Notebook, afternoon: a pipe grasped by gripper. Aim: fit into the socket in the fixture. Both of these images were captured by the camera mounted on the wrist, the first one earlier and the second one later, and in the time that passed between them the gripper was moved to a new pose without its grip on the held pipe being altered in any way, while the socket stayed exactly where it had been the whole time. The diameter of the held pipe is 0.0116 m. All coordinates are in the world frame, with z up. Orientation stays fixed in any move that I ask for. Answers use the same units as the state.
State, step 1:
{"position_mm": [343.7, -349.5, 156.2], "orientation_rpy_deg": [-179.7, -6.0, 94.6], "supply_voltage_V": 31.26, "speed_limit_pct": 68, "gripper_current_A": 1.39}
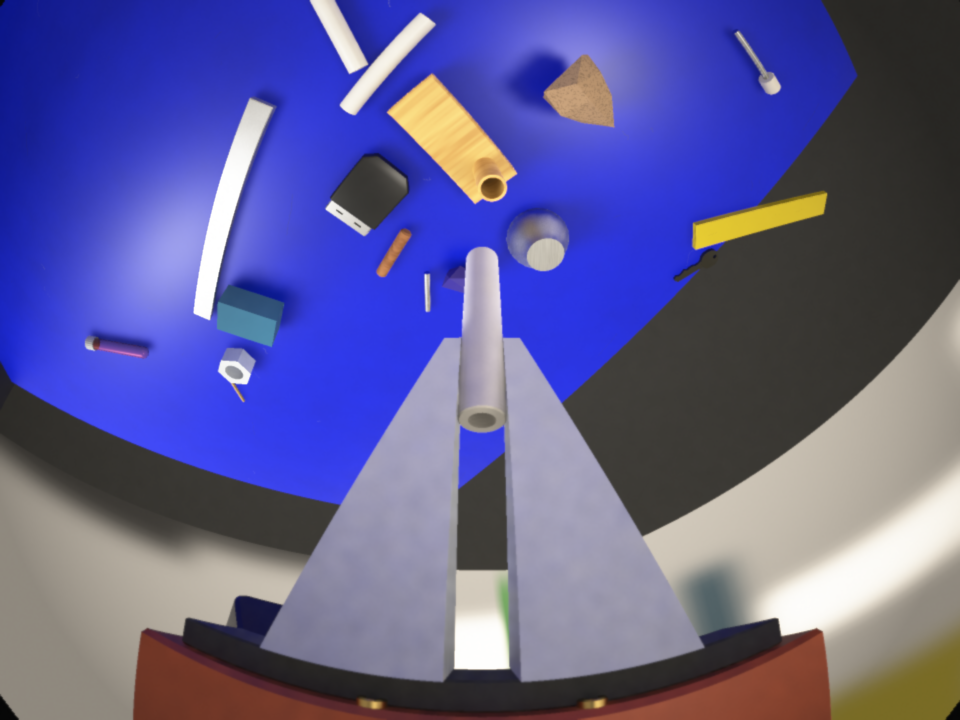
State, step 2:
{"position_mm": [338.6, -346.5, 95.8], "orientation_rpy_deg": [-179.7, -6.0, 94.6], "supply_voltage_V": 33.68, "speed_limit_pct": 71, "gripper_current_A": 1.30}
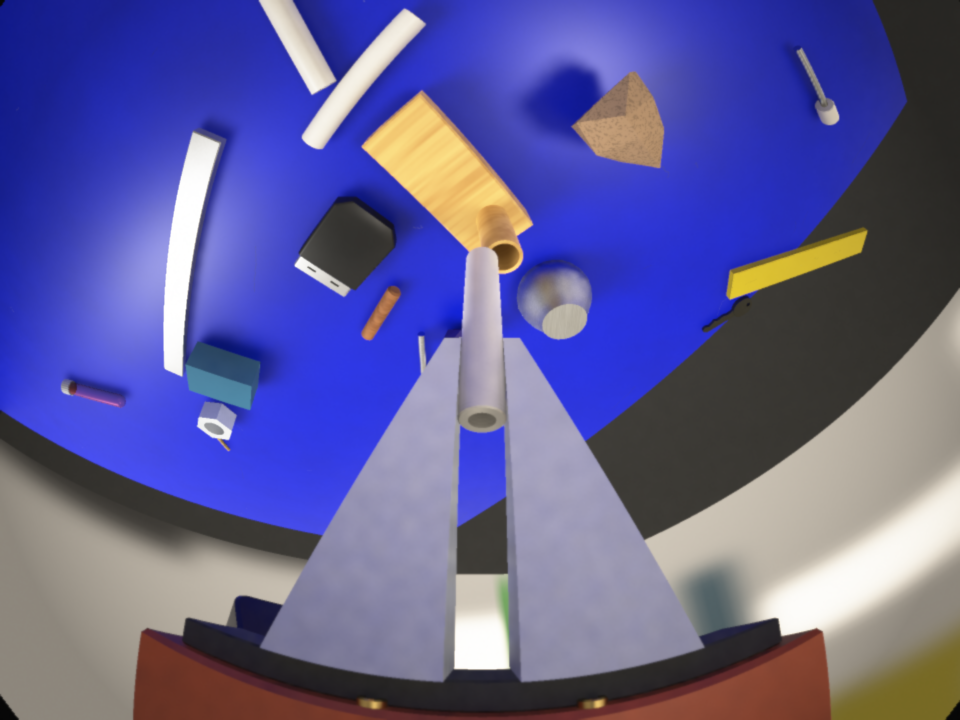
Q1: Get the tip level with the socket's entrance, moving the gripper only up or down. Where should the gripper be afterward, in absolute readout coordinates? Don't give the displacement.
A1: [338.6, -346.5, 95.0]
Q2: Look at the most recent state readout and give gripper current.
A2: 1.30 A
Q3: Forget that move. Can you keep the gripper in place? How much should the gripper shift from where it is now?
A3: [0.0, 0.0, 0.0]
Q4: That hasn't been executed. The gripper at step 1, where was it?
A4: [343.7, -349.5, 156.2]
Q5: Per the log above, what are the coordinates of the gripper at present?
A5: [338.6, -346.5, 95.8]
